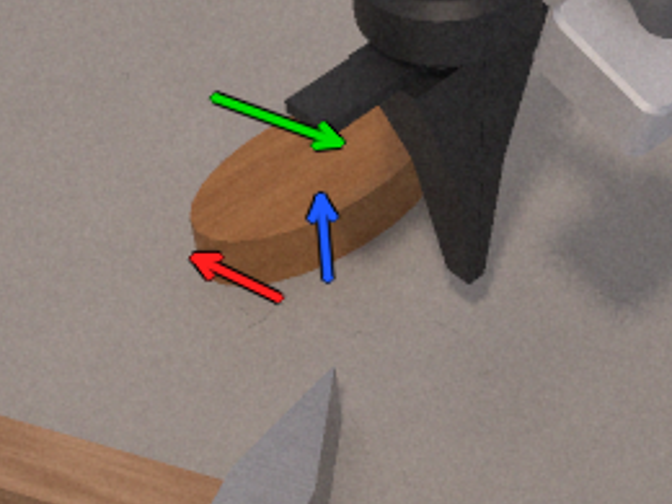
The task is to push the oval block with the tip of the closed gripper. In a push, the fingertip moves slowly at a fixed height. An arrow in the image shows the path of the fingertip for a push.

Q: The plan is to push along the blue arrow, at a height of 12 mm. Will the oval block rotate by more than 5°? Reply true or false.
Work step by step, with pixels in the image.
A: The push goes from [327, 278] to [320, 197].
In the image, it goes mostly up.
The center of mass is at [319, 183].
The push's line passes through the center of mass.
Pushing up, through the center of mass, slides it with almost no turn.
Answer: false
